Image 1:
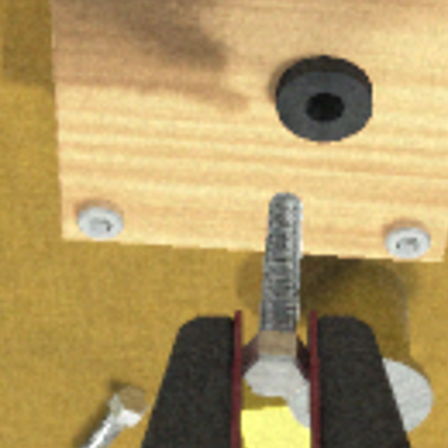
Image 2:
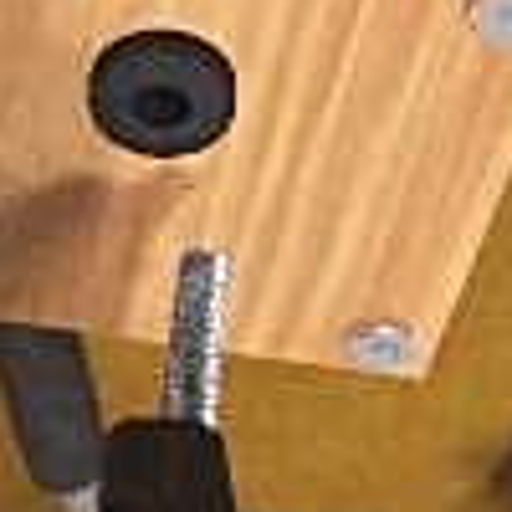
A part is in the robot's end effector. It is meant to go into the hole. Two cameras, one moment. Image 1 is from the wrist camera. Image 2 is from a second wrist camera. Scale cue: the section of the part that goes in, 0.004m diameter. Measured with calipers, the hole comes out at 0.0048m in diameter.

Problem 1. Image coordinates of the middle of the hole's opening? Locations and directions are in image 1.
(324, 107)
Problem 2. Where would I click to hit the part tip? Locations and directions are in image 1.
(285, 203)
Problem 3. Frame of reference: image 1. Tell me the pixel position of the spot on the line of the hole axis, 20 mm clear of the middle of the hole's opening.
(326, 234)
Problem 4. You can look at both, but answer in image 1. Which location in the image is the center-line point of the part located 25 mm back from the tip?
(274, 377)
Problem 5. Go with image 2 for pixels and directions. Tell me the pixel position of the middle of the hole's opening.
(161, 107)
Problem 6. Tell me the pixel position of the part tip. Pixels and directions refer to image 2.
(204, 261)
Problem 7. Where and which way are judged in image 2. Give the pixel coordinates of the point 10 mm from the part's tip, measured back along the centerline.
(192, 368)
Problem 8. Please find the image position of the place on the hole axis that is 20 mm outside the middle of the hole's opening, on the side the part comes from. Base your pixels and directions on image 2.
(150, 304)
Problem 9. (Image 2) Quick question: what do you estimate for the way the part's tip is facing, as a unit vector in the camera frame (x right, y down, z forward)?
[0.11, -0.69, 0.71]
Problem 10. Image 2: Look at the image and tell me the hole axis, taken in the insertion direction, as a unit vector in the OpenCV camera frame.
[0.04, -0.68, 0.73]
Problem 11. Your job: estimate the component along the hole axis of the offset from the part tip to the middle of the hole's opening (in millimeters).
11.7 mm
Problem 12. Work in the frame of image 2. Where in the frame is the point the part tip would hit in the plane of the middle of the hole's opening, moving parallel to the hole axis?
(208, 151)
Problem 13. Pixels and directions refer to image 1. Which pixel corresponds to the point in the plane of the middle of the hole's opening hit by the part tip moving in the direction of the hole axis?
(287, 132)
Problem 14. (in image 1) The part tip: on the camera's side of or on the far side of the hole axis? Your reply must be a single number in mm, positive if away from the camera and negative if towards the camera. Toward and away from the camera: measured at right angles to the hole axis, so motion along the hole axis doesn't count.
4.1
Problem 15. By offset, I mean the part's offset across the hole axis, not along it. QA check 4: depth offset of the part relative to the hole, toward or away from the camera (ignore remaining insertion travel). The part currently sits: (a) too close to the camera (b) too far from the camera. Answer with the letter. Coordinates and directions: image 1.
b
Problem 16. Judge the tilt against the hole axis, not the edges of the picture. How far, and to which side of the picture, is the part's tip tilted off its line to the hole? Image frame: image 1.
2° to the right
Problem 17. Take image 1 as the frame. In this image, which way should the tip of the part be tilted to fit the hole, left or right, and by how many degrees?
Left, 2 degrees
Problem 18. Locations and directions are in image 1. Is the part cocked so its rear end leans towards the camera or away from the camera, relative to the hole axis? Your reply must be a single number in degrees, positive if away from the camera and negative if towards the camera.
-4
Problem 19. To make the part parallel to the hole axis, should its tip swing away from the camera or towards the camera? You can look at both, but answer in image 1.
Towards
